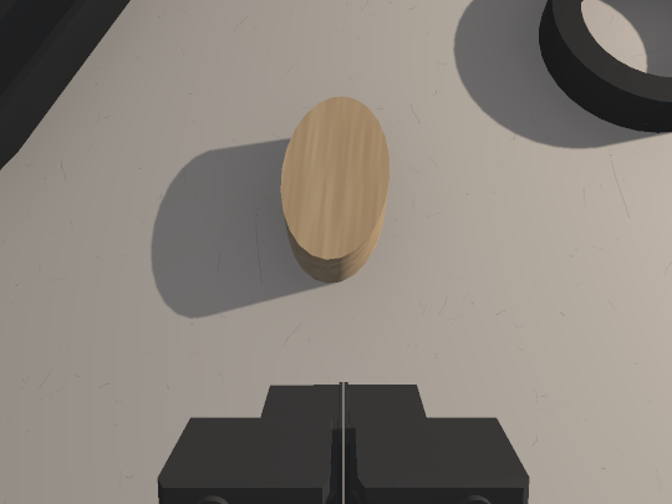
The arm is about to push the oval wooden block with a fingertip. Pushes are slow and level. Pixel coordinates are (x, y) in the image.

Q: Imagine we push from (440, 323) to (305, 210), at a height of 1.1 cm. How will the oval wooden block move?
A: It slides, and turns clockwise by about 50° (seen from above).
